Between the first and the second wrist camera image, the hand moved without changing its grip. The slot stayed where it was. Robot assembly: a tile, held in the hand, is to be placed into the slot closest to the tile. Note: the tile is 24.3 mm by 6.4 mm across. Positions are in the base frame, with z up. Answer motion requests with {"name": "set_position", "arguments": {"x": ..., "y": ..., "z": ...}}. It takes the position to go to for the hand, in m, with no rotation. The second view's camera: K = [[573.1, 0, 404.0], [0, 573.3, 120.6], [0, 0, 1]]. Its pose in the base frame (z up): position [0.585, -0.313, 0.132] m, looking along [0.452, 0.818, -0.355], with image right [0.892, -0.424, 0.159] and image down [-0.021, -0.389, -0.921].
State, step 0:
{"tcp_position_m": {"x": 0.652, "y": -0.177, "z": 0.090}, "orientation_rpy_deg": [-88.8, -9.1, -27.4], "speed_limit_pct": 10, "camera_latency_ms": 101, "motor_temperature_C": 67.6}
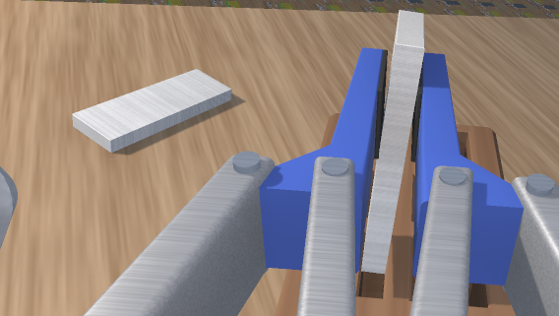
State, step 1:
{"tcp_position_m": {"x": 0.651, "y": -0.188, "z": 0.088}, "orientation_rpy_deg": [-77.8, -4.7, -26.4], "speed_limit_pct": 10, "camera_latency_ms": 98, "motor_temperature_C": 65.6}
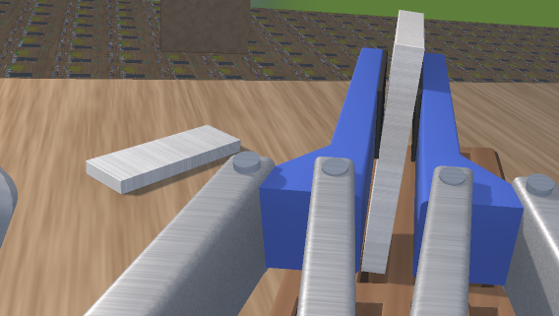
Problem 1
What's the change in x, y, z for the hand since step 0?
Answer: {"x": -0.001, "y": -0.011, "z": -0.002}
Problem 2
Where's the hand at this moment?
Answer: {"x": 0.651, "y": -0.188, "z": 0.088}
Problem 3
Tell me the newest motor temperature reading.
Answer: 65.6 C
